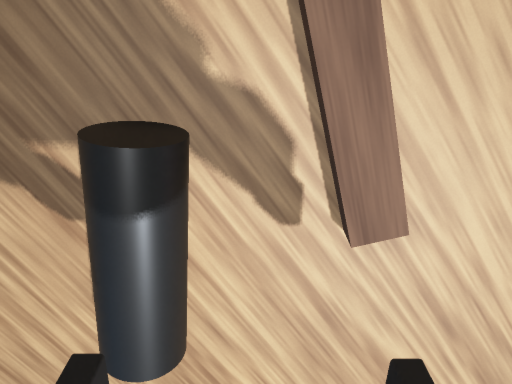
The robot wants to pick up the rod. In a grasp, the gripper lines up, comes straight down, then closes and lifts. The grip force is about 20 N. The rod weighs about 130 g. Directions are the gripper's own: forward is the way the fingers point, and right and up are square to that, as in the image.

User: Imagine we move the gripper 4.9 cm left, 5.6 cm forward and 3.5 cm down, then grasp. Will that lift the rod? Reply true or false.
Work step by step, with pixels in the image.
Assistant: Open fingertips: [56, 334] and [238, 337]
Their height above the table: 2.1 cm
Way in: clear.
The fingers overlap it by 2.0 cm from their tips.
Width at the pads: 4.1 cm
Once gripped, the pads press on it about 5° from head-on.
Weight: about 130 g
Center of mass: [140, 253], 4.9 cm horizontally from the middle of where it's gripped
The pads can hold that.
Answer: true

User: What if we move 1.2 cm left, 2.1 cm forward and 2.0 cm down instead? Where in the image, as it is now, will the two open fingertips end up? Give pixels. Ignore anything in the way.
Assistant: [102, 371] and [329, 375]

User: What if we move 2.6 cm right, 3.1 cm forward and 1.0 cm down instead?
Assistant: [201, 334] and [419, 337]

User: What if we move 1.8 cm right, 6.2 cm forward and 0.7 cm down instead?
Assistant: [193, 282] and [379, 285]

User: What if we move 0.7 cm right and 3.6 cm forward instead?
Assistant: [157, 305] and [375, 309]

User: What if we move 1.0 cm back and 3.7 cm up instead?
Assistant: [77, 304] and [419, 310]

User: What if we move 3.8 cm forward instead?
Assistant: [141, 301] and [356, 305]

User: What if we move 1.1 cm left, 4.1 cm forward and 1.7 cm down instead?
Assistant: [121, 327] and [325, 331]
